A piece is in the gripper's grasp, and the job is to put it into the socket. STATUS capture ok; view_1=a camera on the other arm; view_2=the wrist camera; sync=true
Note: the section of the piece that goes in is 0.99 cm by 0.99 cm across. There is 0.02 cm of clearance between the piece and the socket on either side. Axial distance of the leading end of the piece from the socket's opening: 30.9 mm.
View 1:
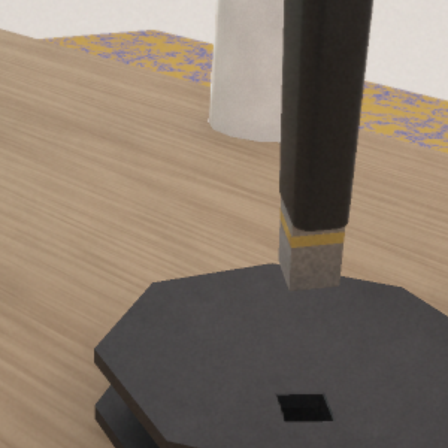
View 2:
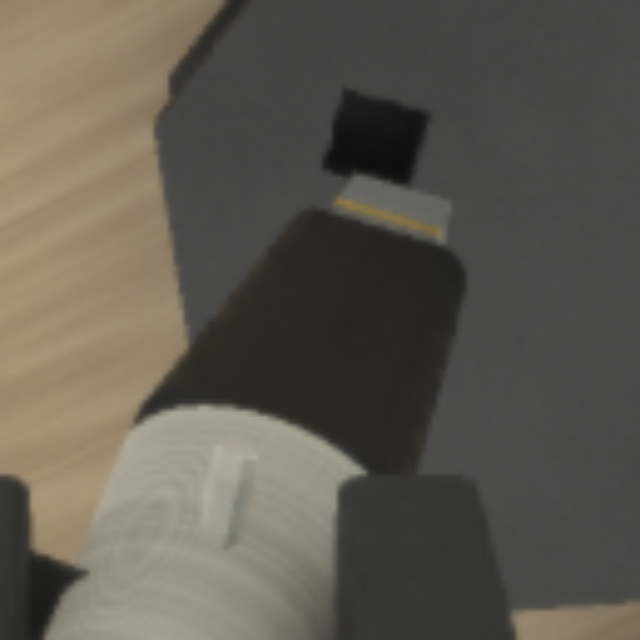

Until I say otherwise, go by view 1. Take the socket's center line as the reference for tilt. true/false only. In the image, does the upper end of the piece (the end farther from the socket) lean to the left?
true
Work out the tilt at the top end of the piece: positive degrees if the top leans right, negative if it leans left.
-3°
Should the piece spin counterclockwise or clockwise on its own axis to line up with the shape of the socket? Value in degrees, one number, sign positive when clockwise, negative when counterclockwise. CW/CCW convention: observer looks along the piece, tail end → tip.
3
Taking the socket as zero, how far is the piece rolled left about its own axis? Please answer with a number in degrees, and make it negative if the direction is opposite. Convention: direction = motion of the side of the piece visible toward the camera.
-3
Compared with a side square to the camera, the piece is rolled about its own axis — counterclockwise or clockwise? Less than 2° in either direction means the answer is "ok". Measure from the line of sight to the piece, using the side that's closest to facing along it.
Counterclockwise
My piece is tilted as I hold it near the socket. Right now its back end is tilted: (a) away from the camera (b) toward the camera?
b
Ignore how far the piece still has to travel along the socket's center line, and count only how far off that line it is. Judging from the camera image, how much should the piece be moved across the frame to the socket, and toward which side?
3.1 mm toward the right
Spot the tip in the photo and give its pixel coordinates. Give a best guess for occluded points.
[308, 274]
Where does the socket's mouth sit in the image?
[304, 406]
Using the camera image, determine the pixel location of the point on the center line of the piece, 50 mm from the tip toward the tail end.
[325, 14]
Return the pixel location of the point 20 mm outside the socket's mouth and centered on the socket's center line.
[317, 324]
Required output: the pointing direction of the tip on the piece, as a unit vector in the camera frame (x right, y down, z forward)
[-0.01, 0.75, 0.66]
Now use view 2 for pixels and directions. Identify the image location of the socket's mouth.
[376, 143]
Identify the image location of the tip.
[393, 234]
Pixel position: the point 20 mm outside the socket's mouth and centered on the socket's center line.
[379, 215]
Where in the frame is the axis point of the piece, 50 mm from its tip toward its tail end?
[294, 429]
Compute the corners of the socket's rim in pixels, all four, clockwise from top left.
[344, 91], [430, 114], [407, 195], [322, 172]
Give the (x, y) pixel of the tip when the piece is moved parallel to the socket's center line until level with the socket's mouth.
[387, 120]
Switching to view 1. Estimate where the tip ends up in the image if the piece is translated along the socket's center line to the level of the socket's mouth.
[290, 405]
